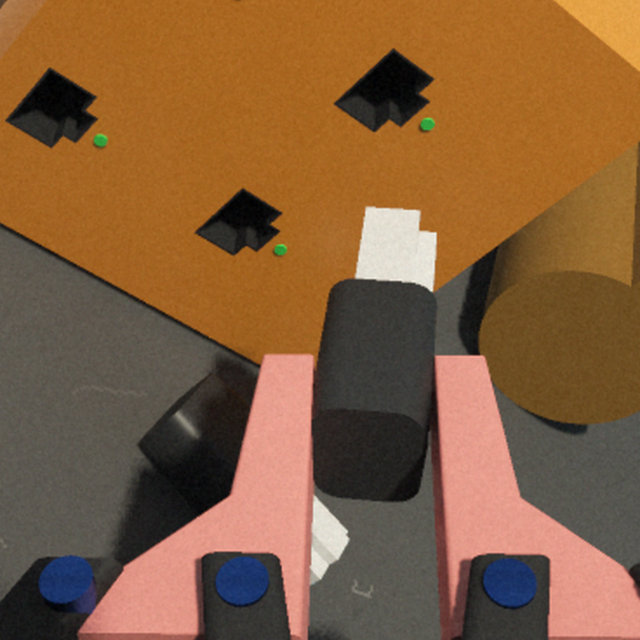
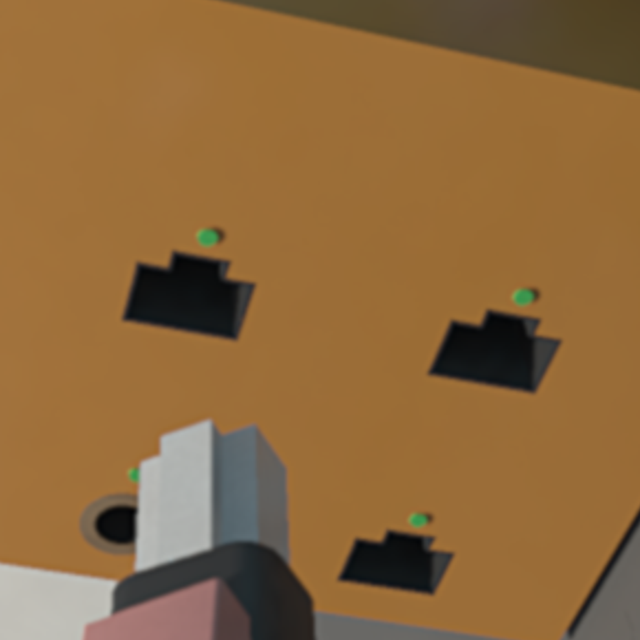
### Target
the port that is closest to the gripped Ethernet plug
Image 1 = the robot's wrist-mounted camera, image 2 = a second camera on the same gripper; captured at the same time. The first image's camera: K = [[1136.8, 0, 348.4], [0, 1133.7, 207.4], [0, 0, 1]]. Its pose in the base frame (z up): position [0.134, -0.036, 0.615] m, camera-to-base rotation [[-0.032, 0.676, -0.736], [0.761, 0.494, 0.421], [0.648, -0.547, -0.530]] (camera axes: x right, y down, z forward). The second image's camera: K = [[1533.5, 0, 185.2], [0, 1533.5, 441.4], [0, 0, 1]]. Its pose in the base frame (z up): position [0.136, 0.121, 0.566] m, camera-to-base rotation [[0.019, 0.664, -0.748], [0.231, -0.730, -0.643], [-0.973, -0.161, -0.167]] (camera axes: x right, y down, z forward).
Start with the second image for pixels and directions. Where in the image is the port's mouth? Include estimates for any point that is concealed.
(188, 302)

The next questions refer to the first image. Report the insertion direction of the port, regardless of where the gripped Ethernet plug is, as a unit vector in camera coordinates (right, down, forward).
[0.03, -0.68, 0.74]

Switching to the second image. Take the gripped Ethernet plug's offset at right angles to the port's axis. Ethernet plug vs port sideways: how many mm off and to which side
1.9 mm, right

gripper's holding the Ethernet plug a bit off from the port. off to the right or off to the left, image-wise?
to the right

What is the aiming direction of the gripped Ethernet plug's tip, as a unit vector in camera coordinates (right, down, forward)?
[0.01, -0.74, 0.68]

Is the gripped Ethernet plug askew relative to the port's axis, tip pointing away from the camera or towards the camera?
Towards

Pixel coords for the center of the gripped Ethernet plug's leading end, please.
(213, 463)

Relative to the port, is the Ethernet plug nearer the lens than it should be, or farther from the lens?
Nearer

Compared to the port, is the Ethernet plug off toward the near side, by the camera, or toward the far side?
Toward the near side, 2.4 mm.

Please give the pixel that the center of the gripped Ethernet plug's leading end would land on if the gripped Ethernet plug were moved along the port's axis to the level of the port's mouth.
(205, 282)

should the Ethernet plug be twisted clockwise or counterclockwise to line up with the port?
clockwise

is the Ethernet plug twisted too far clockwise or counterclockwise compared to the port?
counterclockwise

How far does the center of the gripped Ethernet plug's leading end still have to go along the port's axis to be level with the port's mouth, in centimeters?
2.82 cm

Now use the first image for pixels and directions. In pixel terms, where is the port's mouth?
(383, 91)

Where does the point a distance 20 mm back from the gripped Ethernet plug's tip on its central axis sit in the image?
(378, 357)

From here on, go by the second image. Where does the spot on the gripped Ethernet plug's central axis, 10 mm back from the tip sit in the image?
(213, 548)

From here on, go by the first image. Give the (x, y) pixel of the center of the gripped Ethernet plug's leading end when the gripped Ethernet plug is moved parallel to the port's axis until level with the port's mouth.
(392, 107)

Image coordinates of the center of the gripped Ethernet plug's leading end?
(392, 243)

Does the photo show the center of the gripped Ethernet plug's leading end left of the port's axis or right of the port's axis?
Right

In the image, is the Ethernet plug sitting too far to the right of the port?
Yes
